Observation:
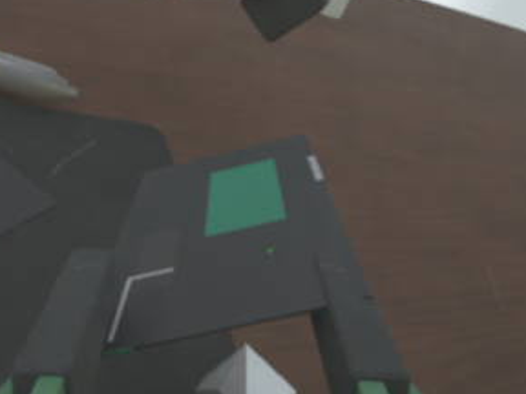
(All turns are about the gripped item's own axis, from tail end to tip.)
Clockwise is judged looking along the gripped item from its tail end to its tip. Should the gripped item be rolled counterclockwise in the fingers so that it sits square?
no
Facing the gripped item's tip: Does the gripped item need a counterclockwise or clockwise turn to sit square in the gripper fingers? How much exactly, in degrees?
counterclockwise, 15.7°
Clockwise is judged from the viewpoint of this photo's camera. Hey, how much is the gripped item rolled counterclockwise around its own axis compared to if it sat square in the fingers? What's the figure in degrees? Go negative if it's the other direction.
+15.7
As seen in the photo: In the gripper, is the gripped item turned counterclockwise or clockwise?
counterclockwise
